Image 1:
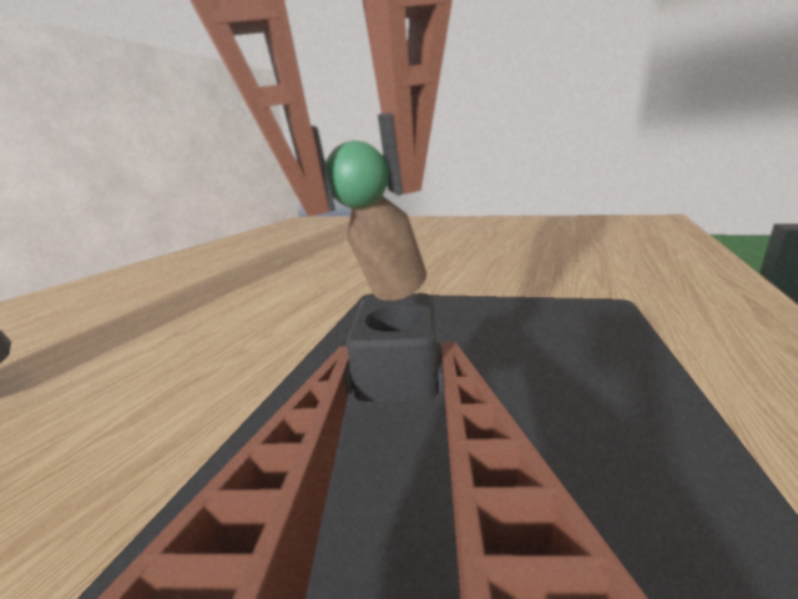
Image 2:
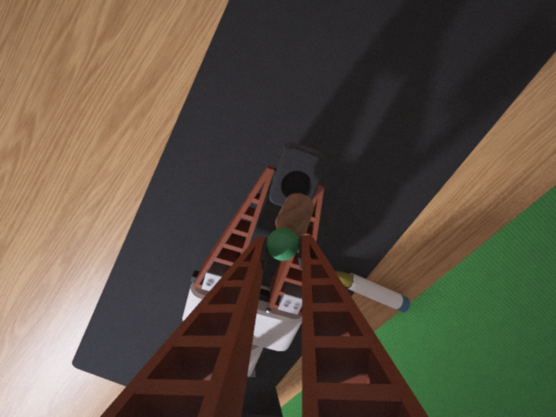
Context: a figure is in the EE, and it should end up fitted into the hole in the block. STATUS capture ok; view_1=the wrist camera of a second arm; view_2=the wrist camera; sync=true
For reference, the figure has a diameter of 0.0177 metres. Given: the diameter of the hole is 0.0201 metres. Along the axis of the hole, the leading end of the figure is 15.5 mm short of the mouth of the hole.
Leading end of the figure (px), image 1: (399, 281)
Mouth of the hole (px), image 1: (394, 318)
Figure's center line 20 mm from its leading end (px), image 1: (376, 226)
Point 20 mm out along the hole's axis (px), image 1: (388, 261)
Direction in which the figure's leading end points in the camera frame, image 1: [0.30, 0.71, 0.63]
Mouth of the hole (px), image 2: (296, 186)
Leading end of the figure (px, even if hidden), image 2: (299, 205)
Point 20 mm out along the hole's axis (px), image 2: (298, 195)
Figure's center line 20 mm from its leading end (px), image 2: (290, 225)
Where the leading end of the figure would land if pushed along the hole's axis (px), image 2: (297, 197)
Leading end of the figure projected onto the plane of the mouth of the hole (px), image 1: (403, 326)
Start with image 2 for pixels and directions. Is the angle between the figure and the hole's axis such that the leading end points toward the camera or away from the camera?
Toward
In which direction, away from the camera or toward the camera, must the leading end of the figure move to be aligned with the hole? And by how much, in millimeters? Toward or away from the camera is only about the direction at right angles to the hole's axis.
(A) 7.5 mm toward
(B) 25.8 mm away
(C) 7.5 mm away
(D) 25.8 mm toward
A
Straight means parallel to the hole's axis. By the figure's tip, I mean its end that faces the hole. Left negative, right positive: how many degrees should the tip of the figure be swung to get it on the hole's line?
-21°
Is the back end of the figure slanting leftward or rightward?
It slants leftward.
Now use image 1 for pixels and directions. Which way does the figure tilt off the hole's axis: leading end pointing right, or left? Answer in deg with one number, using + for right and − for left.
14
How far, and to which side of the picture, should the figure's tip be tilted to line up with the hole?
14° to the left
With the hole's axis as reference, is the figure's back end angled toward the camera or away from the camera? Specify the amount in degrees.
18° toward
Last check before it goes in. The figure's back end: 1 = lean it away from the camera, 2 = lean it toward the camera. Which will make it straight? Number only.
1
